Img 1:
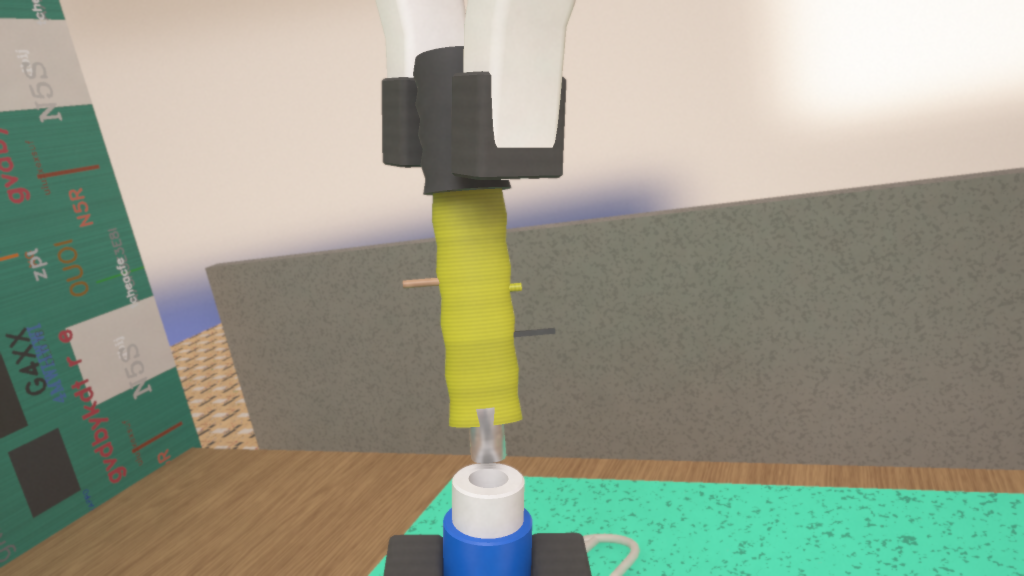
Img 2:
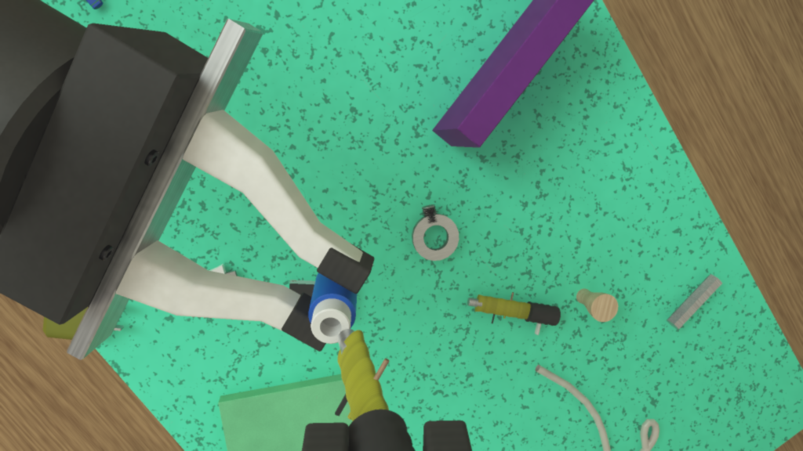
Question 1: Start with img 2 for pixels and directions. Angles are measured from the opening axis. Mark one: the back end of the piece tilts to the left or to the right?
right
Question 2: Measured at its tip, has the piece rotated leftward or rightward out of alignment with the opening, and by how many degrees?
Leftward, 10.4°
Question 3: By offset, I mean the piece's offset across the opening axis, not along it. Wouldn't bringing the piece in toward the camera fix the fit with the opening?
Yes
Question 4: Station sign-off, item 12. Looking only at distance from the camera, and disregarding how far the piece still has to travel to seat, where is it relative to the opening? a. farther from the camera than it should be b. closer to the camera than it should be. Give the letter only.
a
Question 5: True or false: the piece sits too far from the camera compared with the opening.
True
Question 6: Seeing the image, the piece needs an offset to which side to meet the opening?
The left
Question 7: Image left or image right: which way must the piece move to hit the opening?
Image left
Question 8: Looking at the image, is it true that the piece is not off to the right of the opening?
No
